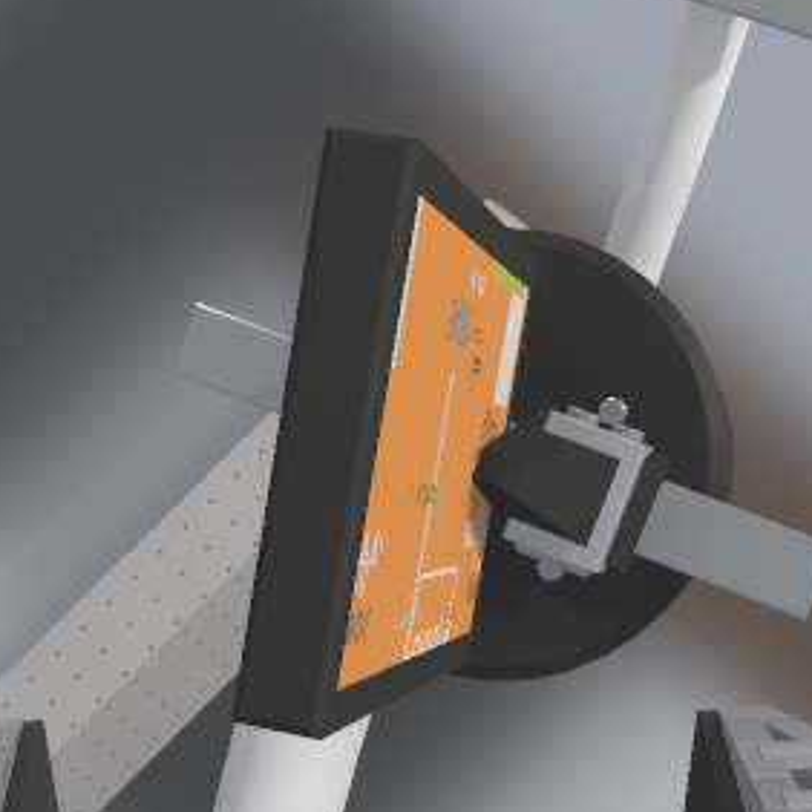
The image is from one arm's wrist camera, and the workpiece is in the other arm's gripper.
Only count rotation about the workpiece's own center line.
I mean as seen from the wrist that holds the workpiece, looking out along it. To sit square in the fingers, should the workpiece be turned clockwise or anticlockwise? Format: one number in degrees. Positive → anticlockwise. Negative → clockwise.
11
